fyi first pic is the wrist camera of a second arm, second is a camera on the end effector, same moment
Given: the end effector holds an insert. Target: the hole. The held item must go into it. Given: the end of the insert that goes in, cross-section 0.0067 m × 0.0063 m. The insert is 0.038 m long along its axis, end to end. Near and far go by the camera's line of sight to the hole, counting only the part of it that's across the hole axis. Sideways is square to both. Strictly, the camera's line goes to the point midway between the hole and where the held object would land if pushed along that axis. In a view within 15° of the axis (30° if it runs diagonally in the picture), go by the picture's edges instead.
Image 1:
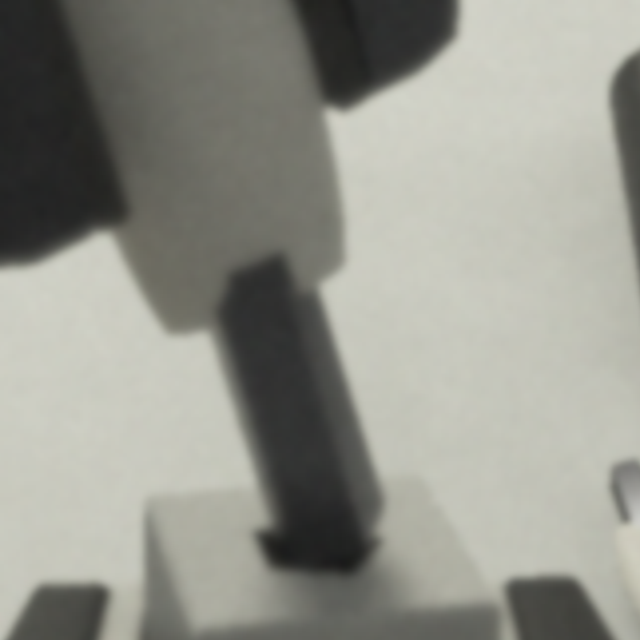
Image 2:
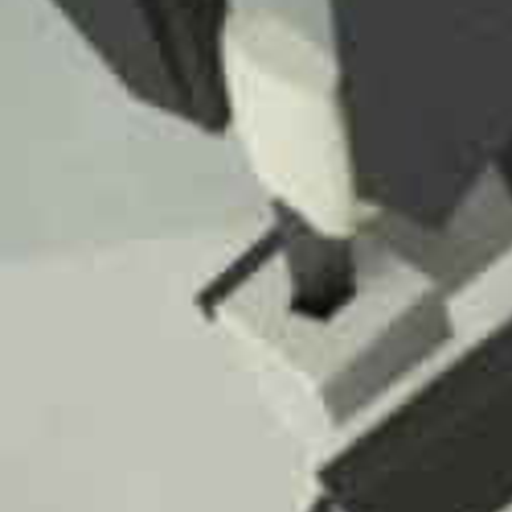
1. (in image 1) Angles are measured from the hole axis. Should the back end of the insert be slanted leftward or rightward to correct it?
It should be slanted rightward.
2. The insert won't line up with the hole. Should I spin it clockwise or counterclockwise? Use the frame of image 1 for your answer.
Spin it 6° clockwise.
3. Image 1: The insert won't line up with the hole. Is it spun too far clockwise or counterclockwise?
It's spun 6° too far counterclockwise.
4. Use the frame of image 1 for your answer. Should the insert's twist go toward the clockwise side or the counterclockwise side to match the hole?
clockwise
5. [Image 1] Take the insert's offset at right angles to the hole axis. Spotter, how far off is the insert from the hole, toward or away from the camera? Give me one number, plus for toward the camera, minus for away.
+0.9 mm
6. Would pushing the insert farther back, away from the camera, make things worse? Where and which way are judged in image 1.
No
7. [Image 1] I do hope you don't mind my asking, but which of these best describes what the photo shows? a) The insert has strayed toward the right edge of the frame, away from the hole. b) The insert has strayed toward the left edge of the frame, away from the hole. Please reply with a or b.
a
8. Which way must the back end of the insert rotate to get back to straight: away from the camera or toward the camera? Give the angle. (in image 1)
Away from the camera, 4°
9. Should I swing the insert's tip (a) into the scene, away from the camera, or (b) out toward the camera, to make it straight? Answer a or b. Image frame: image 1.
b
